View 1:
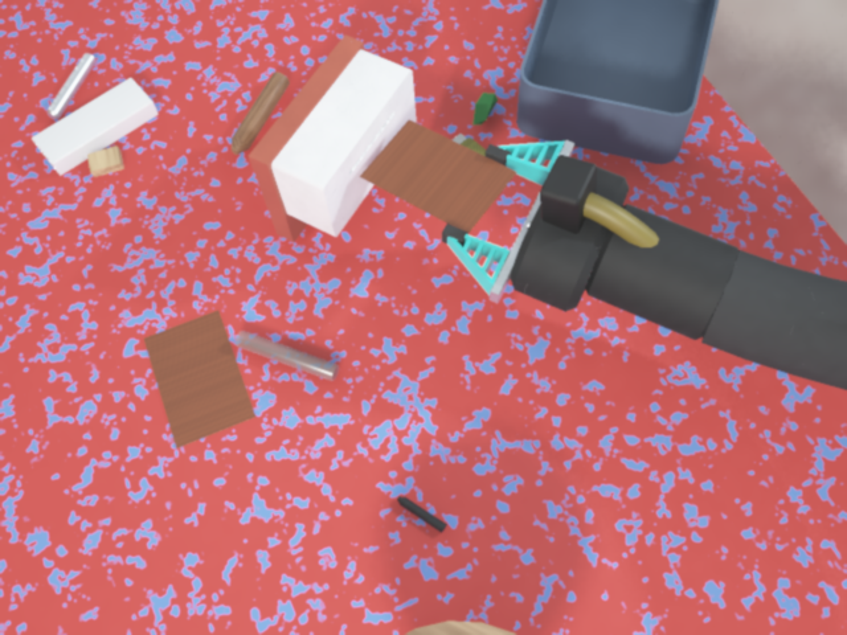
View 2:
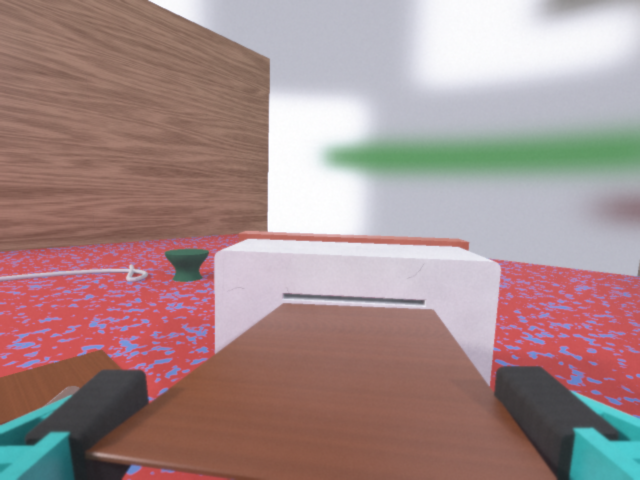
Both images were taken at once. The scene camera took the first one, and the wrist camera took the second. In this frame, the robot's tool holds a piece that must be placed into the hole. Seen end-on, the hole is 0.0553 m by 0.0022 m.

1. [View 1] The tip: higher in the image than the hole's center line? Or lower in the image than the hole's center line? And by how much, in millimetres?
higher, 0.5 mm
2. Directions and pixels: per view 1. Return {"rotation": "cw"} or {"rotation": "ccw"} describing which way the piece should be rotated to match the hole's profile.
{"rotation": "cw"}
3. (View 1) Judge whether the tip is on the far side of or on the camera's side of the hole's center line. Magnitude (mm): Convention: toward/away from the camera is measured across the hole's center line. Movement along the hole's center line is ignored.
far side, 0.2 mm
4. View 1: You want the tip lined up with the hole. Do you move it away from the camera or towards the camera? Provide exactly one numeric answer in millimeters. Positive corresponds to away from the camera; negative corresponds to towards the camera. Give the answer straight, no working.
-0.2
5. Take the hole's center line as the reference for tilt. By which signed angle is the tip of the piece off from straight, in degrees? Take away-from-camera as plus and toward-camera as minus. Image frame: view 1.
+8°
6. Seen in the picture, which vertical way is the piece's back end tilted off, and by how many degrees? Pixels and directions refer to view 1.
Down, 3°
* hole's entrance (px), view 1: [371, 143]
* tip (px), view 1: [384, 147]
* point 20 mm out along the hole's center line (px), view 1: [397, 154]
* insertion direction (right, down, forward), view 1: [-0.87, -0.43, 0.25]
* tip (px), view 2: [355, 307]
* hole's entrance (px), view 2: [353, 299]
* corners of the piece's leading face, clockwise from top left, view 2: [287, 302], [429, 309], [429, 311], [287, 305]
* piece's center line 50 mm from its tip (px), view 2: [340, 359]
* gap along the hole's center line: 9.4 mm
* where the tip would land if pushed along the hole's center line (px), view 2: [354, 299]
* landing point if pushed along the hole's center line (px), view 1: [372, 142]
